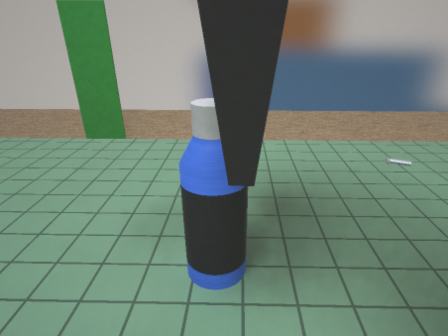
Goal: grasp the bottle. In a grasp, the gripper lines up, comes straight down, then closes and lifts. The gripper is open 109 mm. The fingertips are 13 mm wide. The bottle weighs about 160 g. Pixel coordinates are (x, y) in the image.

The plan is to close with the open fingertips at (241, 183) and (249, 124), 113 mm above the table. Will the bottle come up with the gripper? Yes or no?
No
